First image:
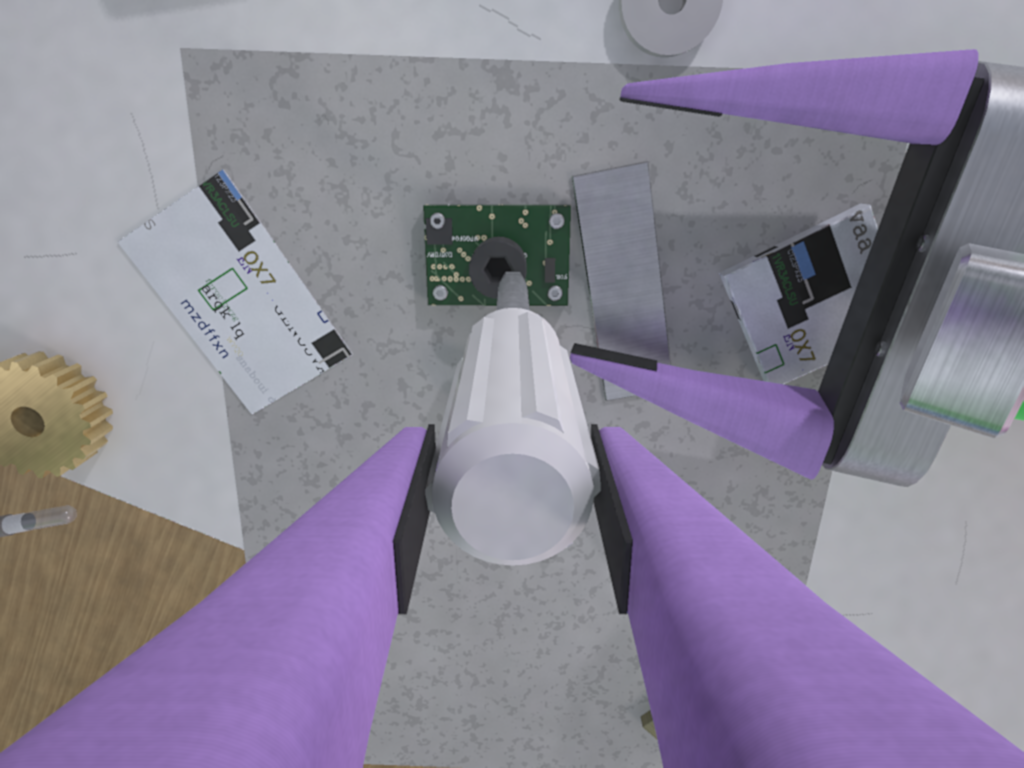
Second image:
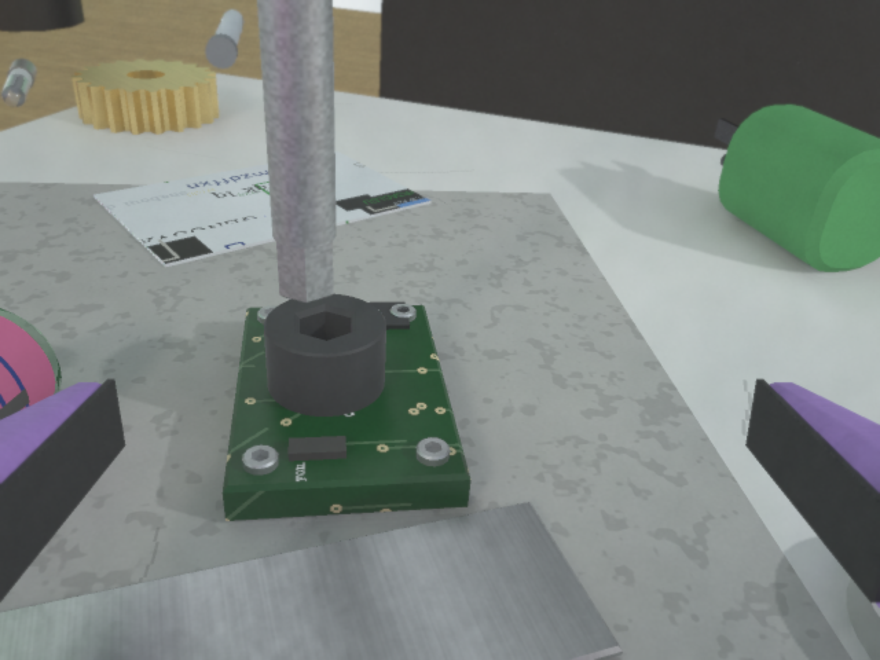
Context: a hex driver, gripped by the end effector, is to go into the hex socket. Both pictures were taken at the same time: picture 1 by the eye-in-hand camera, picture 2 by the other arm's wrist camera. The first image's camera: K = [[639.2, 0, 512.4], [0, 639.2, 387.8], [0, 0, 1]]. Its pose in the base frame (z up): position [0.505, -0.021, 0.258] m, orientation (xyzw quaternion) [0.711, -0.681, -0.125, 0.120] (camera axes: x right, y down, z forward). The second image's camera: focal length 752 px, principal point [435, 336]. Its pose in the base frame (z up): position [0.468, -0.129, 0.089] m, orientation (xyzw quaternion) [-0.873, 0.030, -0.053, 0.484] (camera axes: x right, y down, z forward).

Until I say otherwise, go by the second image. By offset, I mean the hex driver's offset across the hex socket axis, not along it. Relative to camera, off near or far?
Near
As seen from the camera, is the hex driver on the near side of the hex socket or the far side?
near
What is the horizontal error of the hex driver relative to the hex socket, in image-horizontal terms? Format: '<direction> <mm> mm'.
left 3.1 mm
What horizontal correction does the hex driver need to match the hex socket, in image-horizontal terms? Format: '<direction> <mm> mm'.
right 3.1 mm
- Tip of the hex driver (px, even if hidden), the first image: [512, 283]
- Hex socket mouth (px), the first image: [497, 270]
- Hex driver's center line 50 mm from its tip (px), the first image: [512, 317]
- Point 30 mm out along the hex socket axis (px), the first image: [494, 285]
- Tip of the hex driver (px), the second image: [306, 290]
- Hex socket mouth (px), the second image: [325, 321]
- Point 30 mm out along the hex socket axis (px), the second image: [323, 156]
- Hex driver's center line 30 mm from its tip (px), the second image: [299, 105]
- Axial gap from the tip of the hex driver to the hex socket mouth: 9.5 mm
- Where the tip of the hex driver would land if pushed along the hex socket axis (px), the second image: [308, 339]
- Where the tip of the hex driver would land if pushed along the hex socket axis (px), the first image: [513, 278]
